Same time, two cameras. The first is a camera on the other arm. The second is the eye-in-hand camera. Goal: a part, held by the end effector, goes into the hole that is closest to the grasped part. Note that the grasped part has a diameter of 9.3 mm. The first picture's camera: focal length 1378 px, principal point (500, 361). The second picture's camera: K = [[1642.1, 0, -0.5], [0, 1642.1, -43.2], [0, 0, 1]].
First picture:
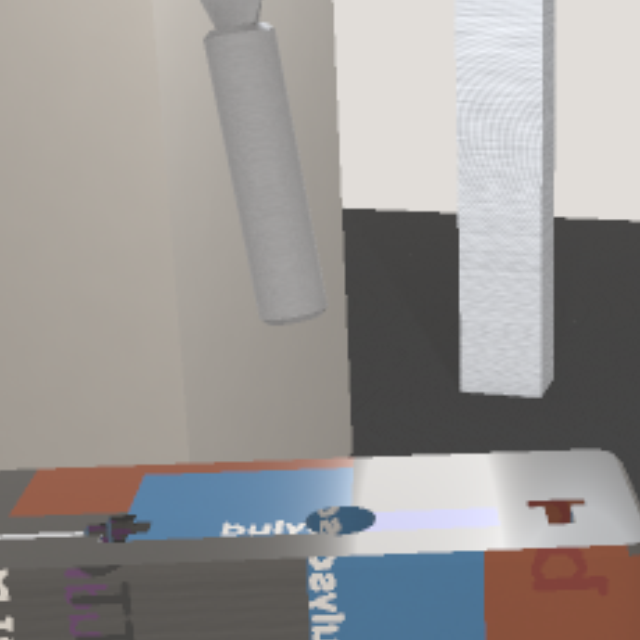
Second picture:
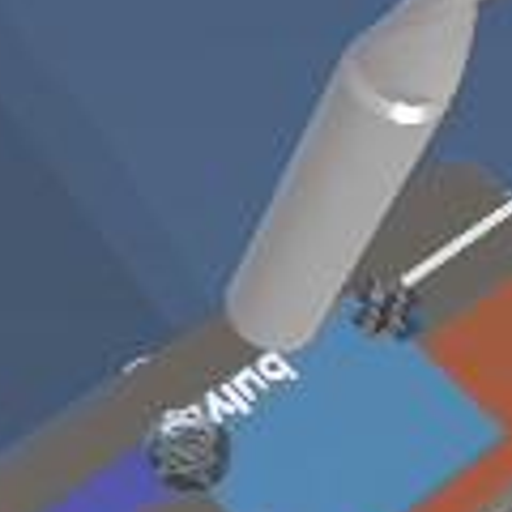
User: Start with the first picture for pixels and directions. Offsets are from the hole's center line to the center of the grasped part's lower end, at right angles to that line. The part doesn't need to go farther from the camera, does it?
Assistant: No, it doesn't.
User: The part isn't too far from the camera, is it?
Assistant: Yes, it is.
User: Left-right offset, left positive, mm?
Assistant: 5 mm
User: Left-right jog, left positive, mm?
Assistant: -5 mm
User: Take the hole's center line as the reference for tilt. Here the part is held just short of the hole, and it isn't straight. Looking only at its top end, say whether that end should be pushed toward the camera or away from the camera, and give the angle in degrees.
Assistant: Toward the camera, 7°
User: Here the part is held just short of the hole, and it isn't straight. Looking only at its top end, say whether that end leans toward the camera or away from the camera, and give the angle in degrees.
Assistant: Away from the camera, 7°
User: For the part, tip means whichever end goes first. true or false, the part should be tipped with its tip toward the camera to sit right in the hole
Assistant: false
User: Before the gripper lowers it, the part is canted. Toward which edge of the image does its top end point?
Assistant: Left
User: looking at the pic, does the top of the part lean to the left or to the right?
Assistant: left
